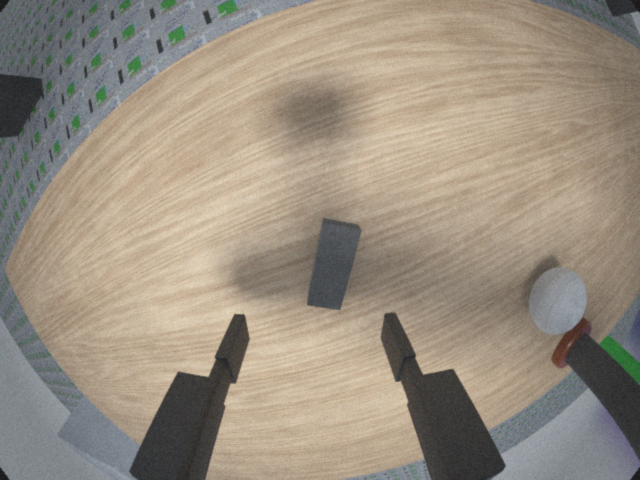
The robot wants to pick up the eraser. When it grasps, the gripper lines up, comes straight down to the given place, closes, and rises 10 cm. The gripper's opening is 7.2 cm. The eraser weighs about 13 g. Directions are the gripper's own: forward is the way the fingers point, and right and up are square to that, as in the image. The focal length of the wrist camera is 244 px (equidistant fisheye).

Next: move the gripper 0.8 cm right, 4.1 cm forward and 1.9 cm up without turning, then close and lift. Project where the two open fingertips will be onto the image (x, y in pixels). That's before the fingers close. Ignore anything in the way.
(270, 264) and (381, 263)

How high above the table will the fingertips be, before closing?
0.5 cm

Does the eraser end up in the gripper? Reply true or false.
true

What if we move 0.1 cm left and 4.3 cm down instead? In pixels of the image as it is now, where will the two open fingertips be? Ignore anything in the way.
(257, 377) and (370, 377)

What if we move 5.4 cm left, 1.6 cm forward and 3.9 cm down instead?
(191, 348) and (288, 357)
